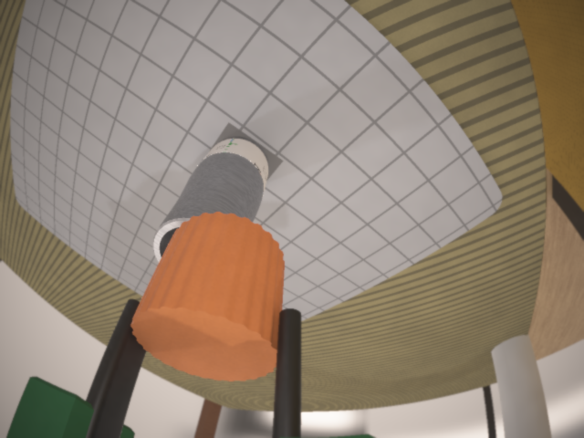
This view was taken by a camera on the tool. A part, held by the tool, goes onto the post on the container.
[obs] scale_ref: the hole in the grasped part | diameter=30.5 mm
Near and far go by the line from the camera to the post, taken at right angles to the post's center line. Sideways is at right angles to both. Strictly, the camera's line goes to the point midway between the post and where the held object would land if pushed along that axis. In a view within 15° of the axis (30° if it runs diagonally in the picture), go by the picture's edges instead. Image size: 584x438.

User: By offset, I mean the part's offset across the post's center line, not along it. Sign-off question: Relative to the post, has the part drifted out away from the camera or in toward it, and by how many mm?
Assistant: In toward the camera, 8 mm

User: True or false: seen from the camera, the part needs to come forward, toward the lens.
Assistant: False

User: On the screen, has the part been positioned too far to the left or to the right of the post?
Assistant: It has been positioned too far to the right.

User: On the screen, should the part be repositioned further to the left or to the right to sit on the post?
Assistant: It should be repositioned further to the left.

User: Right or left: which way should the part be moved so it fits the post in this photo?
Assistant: left

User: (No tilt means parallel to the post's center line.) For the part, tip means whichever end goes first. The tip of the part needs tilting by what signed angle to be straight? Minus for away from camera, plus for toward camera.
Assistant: -2°

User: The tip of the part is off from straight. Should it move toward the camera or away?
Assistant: away

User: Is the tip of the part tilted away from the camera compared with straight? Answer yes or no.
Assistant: no
